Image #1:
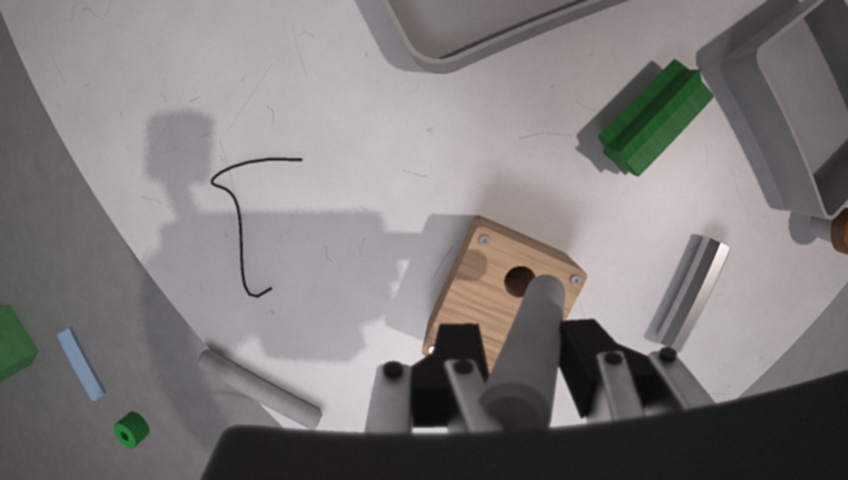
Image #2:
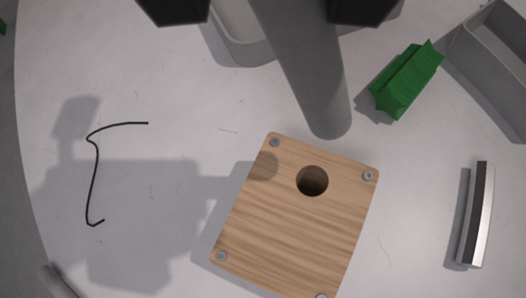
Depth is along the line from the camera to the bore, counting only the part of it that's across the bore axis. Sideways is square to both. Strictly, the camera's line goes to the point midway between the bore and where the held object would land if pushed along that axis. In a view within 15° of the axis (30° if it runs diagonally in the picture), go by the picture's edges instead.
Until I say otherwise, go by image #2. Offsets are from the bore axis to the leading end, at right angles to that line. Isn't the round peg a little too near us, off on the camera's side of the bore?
No
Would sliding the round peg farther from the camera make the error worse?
Yes
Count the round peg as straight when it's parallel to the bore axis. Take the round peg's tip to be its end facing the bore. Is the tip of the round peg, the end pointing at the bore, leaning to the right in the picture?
Yes
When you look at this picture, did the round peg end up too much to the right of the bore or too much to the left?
right
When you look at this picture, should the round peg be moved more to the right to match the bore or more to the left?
left
